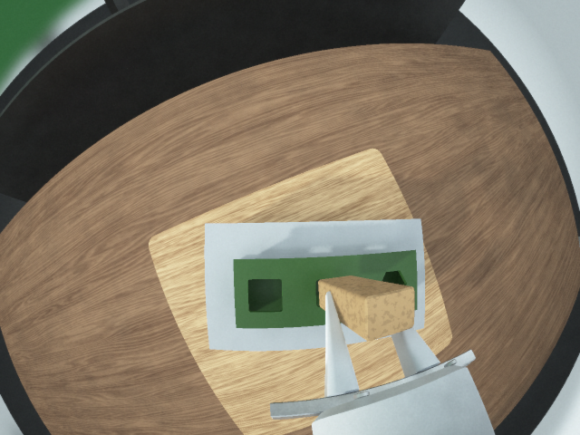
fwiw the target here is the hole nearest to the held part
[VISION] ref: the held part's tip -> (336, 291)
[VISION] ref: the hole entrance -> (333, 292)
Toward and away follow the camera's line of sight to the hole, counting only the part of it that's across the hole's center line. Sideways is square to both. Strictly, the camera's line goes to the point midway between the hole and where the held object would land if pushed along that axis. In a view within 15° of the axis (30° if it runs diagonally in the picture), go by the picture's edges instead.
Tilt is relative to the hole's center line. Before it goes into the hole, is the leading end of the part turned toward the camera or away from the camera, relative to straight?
toward
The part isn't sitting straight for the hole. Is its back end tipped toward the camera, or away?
Away
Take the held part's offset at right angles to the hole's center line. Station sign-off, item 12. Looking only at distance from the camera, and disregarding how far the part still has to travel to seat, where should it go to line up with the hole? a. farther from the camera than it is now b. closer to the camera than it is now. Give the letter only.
a
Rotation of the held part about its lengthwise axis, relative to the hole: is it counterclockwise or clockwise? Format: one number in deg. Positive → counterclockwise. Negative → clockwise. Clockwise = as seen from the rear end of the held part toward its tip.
2.5
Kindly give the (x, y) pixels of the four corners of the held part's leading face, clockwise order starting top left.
(318, 280), (351, 276), (353, 301), (320, 306)
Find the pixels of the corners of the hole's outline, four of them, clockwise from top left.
(315, 279), (350, 276), (351, 304), (316, 307)
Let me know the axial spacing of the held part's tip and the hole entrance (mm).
17.3
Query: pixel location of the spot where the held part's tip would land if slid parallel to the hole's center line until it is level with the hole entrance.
(329, 288)
